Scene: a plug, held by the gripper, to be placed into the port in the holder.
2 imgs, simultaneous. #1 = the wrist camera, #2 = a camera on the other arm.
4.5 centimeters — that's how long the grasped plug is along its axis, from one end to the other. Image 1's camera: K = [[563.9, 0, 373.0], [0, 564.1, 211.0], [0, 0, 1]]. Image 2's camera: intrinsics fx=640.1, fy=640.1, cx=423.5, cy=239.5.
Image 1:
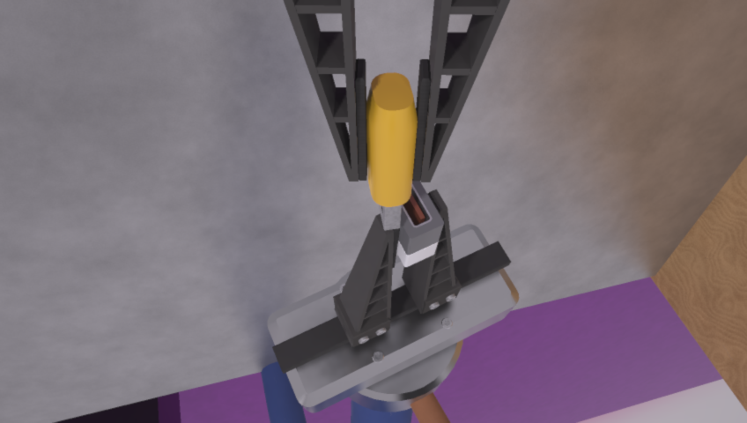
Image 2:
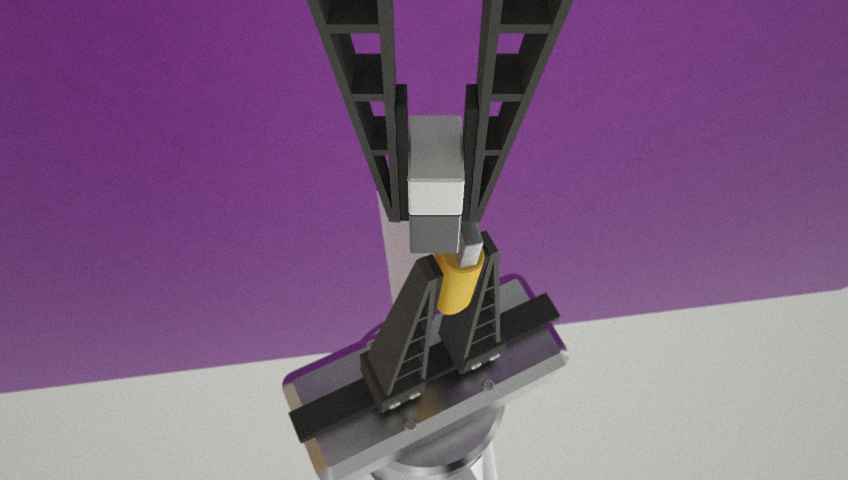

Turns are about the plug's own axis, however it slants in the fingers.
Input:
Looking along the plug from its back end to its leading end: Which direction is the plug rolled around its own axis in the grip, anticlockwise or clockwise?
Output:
Anticlockwise

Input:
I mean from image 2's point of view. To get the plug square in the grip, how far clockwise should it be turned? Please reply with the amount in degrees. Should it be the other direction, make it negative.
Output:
-11

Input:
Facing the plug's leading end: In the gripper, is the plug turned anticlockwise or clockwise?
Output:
Clockwise

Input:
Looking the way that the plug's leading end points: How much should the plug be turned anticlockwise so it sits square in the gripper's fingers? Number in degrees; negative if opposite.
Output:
-11
